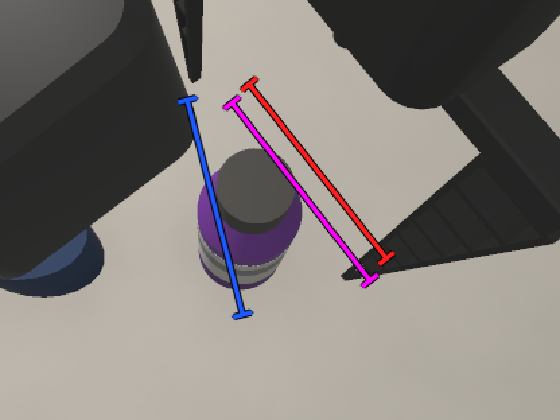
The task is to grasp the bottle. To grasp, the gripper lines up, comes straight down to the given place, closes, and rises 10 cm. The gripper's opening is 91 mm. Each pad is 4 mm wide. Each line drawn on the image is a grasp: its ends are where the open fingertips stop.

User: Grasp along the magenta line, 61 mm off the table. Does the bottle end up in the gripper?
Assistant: No.
